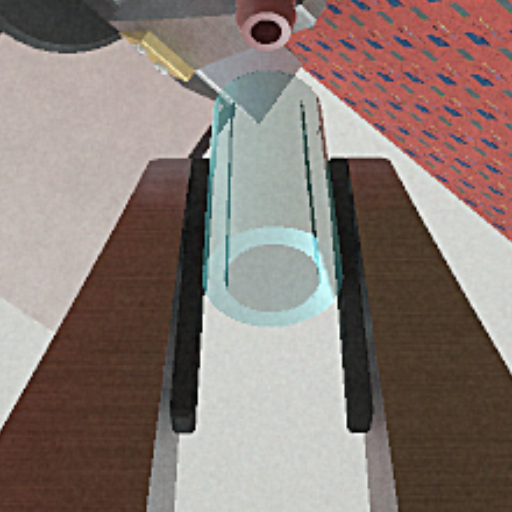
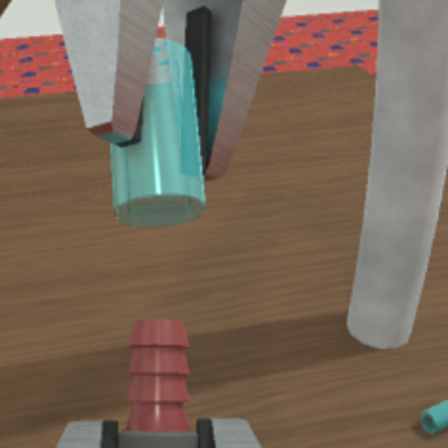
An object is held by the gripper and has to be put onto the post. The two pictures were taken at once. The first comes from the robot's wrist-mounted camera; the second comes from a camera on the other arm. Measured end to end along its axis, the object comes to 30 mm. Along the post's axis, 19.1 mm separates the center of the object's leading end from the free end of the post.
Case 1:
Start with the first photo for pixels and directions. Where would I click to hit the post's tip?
(266, 32)

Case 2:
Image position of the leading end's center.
(267, 114)

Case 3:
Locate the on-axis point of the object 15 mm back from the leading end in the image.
(269, 186)

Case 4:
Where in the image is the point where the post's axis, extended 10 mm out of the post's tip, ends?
(266, 72)

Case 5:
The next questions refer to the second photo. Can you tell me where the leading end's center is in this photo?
(160, 213)

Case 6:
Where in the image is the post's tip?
(158, 322)

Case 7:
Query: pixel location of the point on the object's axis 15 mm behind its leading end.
(154, 135)

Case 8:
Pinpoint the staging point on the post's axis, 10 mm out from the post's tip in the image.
(159, 264)

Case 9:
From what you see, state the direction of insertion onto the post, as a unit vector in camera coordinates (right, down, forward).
[-0.01, 0.98, -0.22]

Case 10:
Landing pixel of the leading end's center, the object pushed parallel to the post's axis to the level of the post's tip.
(159, 322)

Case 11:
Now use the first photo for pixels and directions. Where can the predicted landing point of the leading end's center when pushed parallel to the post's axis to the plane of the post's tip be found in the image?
(266, 32)

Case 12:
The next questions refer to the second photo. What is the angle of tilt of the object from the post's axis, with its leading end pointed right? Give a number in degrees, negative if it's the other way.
4.4
